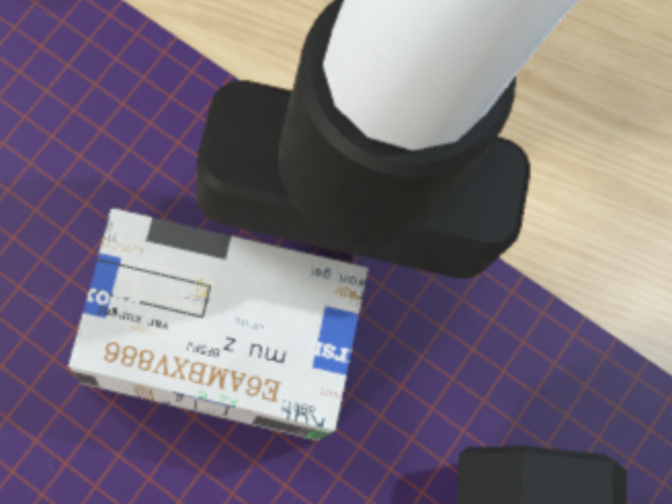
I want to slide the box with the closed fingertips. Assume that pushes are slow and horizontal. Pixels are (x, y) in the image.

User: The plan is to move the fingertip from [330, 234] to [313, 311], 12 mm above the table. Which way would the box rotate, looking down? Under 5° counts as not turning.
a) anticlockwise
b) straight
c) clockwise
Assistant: c
